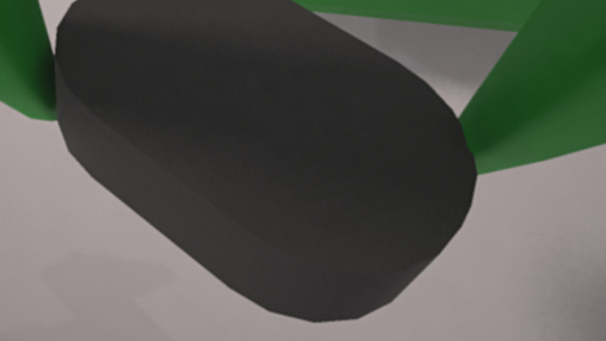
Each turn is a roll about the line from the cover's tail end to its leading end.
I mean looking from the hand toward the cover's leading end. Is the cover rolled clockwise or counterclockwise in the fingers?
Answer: Clockwise
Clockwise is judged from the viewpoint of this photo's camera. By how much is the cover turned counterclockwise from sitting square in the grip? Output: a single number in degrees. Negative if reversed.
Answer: -30.0
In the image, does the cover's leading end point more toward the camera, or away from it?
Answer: Away
